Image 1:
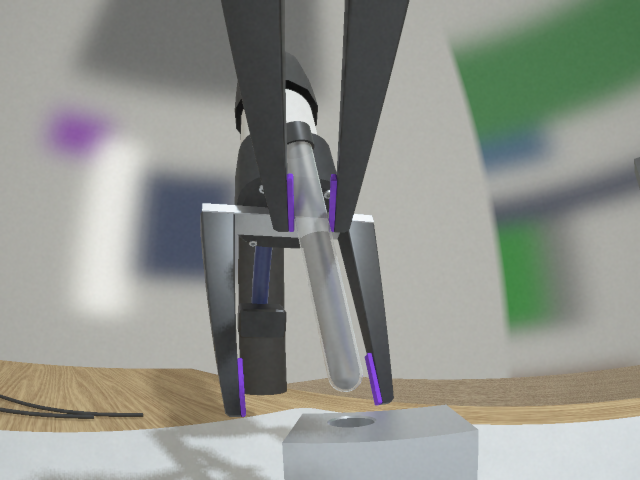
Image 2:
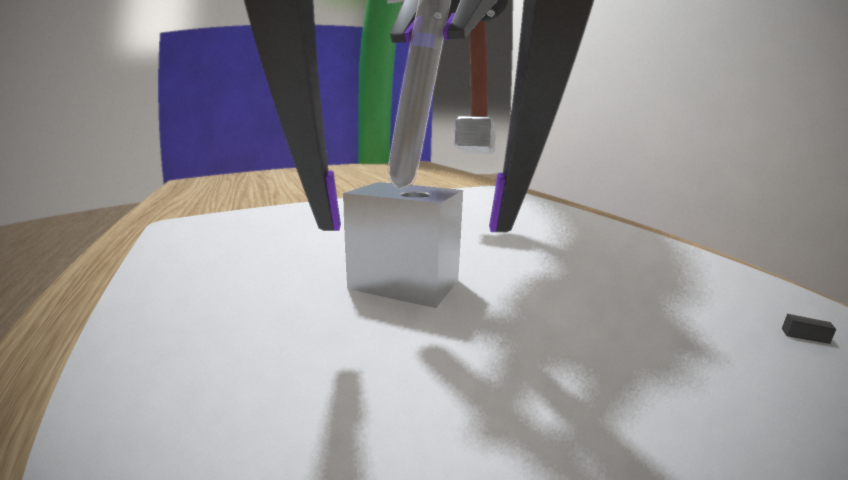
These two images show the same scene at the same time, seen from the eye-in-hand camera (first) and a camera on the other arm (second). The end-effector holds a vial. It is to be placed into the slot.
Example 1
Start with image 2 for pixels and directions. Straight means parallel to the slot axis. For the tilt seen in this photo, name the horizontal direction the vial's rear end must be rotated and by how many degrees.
Left, 9°
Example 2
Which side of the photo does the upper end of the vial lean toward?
The right.
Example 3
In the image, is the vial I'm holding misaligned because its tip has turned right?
No
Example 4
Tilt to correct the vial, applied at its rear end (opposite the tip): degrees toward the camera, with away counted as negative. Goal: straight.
-4°
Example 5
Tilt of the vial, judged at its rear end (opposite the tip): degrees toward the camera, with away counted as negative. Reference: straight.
4°
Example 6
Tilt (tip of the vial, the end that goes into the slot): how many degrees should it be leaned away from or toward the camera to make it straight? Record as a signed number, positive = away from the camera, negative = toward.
-4°
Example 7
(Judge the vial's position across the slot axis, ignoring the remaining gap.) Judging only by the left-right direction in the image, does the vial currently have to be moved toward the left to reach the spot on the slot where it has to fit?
No
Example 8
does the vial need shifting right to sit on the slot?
yes
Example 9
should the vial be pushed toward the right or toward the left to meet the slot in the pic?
toward the right
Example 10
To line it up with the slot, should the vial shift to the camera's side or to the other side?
the other side
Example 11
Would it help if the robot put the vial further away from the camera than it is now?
Yes
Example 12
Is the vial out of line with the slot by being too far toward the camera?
Yes
